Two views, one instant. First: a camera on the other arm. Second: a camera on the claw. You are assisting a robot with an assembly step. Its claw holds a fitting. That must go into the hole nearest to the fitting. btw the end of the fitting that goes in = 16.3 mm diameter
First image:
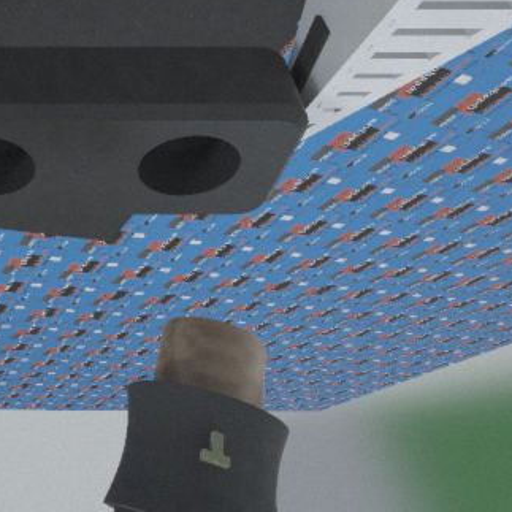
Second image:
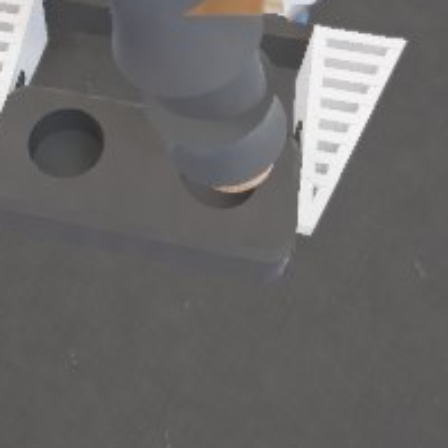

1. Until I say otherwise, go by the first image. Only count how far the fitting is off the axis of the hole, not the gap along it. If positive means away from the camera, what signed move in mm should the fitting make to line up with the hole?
-9.1 mm
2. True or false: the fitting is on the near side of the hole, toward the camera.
False
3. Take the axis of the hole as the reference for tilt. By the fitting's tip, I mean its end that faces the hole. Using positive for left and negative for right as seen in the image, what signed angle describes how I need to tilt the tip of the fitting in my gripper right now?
17°
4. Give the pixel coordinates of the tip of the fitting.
(212, 337)
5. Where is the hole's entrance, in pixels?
(188, 167)
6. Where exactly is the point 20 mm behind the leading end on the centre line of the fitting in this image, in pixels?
(195, 479)
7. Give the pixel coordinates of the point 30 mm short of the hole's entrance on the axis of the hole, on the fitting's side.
(219, 334)
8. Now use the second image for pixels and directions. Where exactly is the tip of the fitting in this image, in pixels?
(234, 155)
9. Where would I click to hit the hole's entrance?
(219, 171)
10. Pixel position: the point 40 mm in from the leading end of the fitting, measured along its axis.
(190, 41)
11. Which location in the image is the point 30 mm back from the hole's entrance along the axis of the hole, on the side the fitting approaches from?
(233, 108)
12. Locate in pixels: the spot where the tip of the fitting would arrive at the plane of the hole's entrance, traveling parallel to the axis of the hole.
(220, 208)
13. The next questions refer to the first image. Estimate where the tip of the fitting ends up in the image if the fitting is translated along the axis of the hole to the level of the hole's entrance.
(187, 194)
